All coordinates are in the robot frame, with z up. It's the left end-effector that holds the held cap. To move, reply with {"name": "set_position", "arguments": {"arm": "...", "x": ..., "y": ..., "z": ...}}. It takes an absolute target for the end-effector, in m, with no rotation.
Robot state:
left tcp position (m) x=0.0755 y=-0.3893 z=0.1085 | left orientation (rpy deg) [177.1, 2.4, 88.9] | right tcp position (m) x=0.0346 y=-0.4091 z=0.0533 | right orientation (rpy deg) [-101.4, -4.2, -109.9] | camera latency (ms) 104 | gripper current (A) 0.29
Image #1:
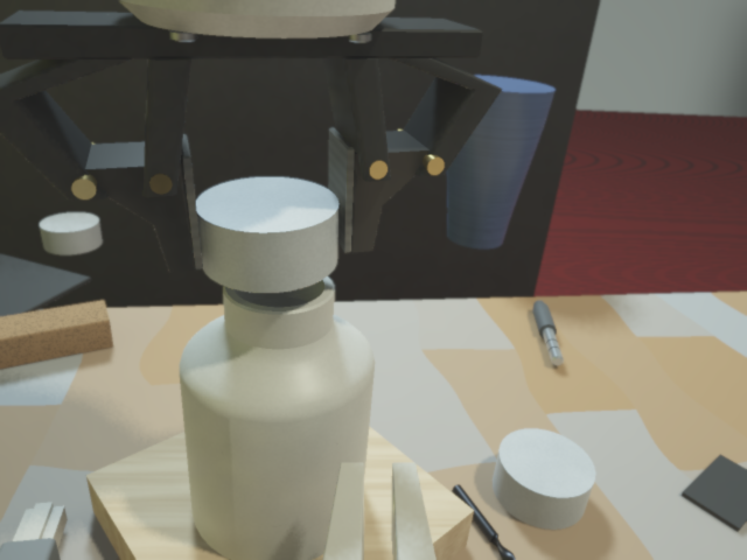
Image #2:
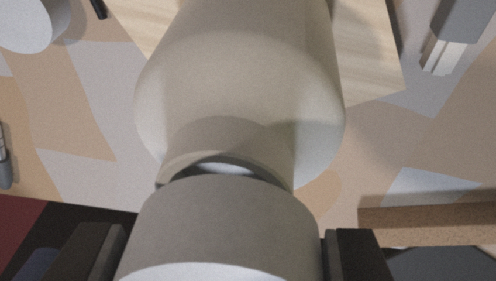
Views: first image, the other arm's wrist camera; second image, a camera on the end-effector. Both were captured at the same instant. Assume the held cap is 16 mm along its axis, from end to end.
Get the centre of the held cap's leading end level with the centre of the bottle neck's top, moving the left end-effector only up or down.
{"name": "set_position", "arguments": {"arm": "left", "x": 0.0755, "y": -0.3893, "z": 0.1004}}
